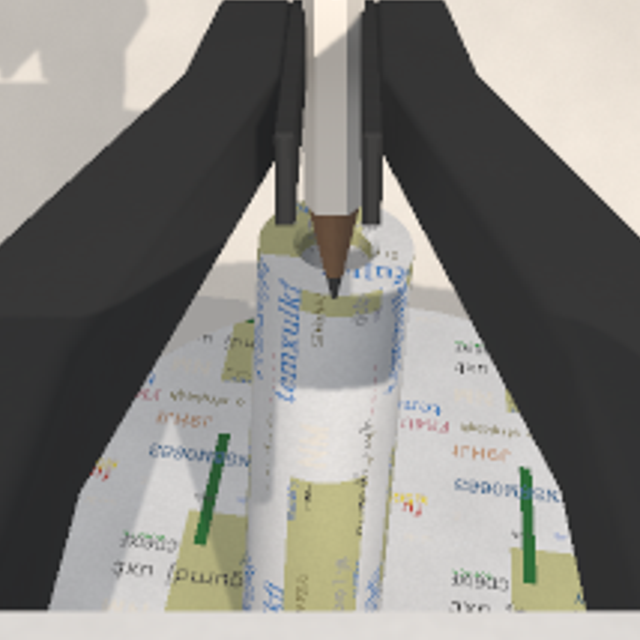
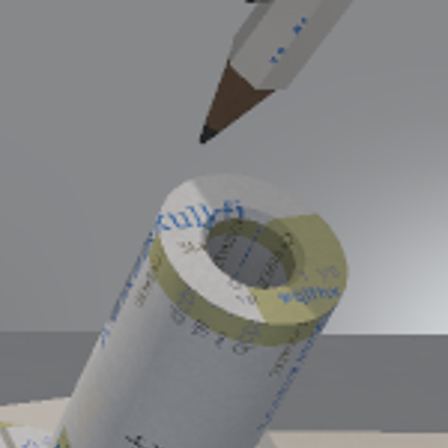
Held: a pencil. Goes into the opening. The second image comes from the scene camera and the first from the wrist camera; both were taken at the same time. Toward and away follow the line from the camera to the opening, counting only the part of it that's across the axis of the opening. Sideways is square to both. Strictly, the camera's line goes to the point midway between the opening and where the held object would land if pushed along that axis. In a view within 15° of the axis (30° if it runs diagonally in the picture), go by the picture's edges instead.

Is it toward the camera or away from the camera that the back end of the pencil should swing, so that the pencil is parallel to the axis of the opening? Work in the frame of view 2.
away
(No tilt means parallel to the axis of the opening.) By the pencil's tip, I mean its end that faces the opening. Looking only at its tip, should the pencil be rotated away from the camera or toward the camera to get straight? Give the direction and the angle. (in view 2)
Toward the camera, 3°
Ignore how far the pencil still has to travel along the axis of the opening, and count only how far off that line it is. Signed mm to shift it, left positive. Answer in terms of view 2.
-10.7 mm
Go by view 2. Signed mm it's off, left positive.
10.7 mm
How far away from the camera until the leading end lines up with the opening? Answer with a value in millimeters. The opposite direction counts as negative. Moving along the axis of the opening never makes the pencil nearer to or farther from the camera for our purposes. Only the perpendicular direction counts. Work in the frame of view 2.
-9.8
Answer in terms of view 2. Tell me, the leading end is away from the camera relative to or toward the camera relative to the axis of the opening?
away
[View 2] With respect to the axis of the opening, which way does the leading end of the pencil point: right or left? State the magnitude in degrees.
left, 8°
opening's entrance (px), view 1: [336, 244]
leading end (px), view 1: [334, 296]
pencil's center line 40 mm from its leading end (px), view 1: [333, 18]
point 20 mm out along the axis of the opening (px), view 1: [344, 126]
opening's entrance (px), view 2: [253, 247]
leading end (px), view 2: [201, 141]
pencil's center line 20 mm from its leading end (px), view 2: [285, 28]
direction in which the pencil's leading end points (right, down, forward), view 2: [-0.37, 0.43, 0.82]
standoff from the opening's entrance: 2.3 mm
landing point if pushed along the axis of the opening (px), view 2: [195, 155]
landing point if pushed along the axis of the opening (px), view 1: [333, 310]
